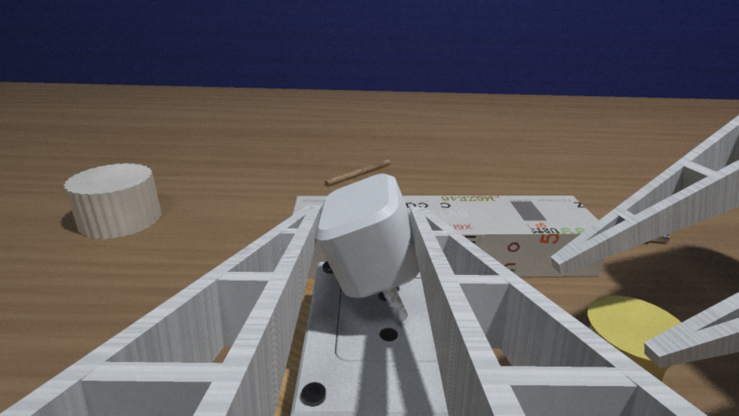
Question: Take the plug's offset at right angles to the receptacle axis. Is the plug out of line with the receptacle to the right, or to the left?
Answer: right

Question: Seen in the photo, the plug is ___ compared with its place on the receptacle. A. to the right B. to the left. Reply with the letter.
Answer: A

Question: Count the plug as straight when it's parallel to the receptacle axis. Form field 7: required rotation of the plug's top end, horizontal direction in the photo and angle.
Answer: Right, 23°

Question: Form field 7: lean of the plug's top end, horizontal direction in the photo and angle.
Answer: Left, 23°

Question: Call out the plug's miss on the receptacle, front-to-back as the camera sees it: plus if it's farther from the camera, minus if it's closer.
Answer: +4.0 mm
